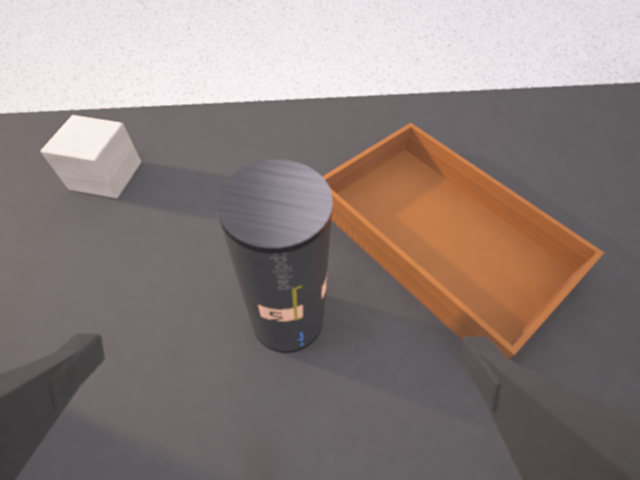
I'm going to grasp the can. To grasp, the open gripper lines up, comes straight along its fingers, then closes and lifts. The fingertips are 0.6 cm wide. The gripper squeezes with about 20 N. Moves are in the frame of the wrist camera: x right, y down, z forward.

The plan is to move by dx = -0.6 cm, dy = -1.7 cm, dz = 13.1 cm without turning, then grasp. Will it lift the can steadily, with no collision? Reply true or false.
true

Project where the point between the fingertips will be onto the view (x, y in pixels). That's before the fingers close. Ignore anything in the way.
(293, 264)

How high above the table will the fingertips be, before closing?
5.8 cm

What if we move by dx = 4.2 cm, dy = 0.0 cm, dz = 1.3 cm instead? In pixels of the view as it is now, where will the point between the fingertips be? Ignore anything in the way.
(415, 337)

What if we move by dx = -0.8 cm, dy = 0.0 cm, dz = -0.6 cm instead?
(253, 354)

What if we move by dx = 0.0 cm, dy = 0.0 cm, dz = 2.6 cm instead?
(290, 327)

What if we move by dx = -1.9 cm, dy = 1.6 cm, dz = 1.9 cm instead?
(233, 379)

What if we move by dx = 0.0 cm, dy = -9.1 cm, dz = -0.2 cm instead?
(283, 42)

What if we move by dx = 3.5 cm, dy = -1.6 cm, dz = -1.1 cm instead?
(409, 299)

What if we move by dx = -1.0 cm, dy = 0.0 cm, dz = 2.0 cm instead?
(260, 332)

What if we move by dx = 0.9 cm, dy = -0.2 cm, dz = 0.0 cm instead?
(315, 341)
